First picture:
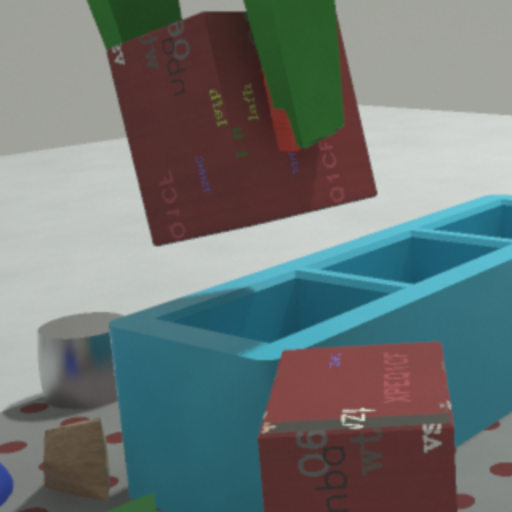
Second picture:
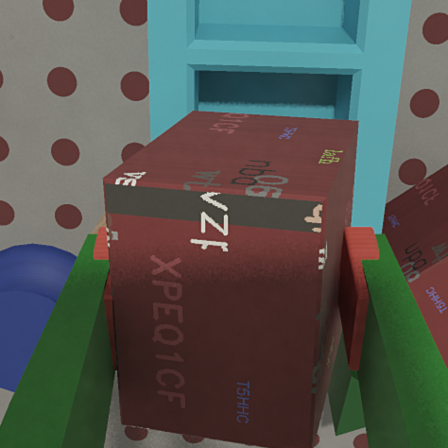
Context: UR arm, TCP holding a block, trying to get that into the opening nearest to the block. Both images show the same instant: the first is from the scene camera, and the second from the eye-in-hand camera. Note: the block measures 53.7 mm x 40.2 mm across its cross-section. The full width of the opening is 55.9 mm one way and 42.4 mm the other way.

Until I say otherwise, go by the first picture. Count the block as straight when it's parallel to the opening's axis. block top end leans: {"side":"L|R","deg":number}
{"side":"L","deg":8.5}
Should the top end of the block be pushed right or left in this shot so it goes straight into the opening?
Right.
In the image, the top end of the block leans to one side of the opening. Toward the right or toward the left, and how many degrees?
Toward the left, 8.5°
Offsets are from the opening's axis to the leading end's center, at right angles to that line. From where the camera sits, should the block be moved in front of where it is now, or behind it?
behind
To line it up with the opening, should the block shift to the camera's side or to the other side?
the other side
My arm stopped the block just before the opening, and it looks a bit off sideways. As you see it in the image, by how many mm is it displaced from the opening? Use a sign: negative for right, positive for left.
+2.3 mm
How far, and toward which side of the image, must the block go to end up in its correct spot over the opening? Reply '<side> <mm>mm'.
right 2.3mm
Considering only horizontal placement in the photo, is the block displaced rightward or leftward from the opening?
It's displaced leftward.
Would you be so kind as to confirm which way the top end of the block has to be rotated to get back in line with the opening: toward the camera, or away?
Toward
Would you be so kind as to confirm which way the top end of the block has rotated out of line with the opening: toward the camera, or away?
Away
